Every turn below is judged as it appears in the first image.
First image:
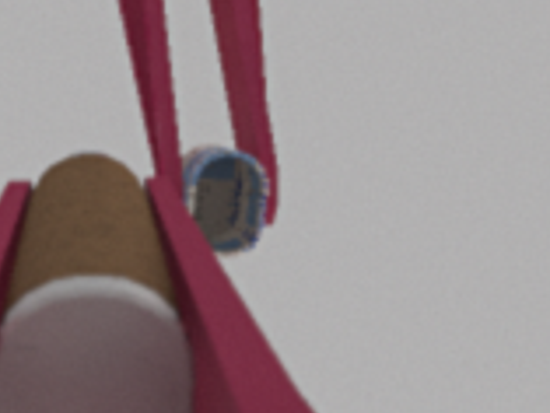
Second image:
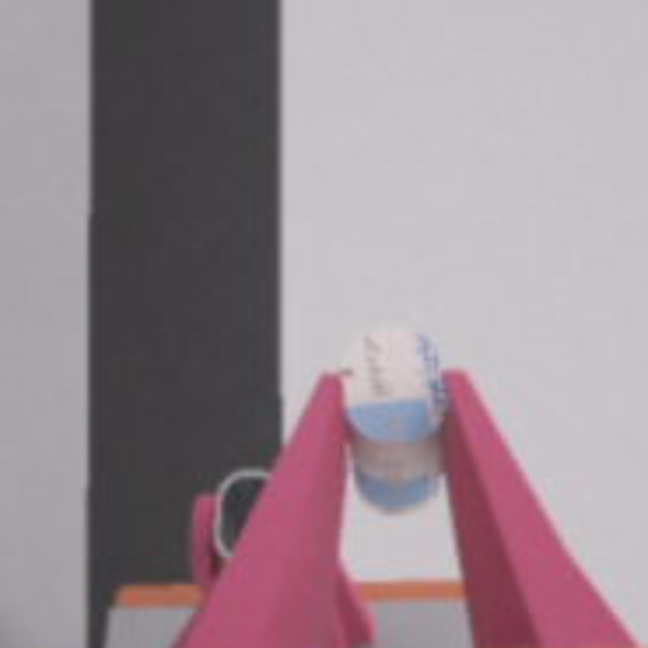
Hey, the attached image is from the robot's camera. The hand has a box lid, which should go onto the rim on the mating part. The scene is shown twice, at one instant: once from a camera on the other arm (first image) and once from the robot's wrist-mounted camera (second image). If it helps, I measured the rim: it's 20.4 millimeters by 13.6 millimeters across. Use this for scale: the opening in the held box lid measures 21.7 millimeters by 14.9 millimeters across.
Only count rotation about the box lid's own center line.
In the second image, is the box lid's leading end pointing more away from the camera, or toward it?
away
